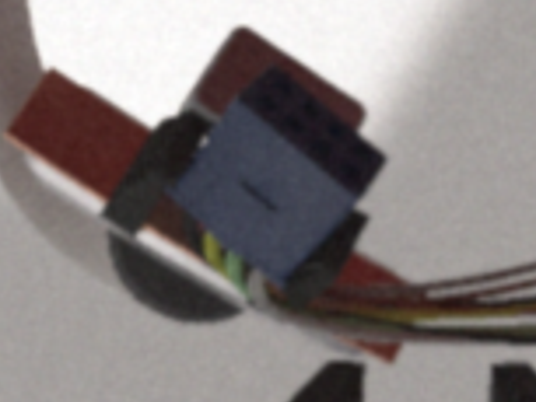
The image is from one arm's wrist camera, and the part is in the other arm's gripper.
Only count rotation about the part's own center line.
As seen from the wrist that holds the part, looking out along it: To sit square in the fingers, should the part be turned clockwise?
yes
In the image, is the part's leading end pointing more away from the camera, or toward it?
toward
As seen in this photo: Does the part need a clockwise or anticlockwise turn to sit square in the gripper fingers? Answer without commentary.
anticlockwise
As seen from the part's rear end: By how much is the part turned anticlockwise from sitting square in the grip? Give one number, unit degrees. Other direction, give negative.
+11.5
